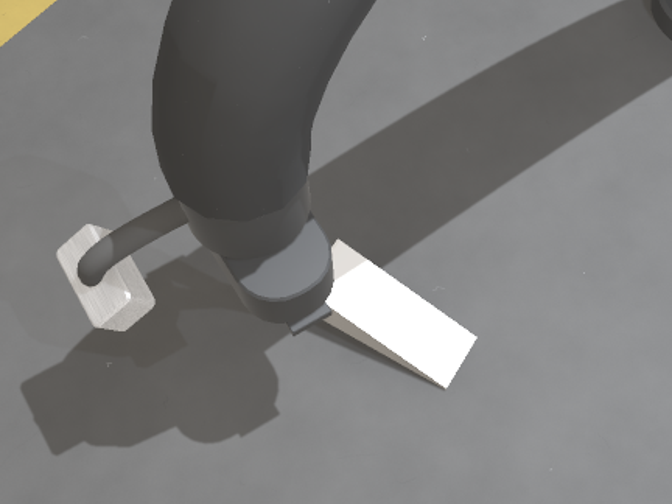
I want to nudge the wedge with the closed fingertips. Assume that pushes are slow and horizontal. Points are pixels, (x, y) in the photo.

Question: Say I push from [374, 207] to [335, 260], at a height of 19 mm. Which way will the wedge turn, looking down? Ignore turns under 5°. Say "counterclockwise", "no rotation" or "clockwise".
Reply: counterclockwise
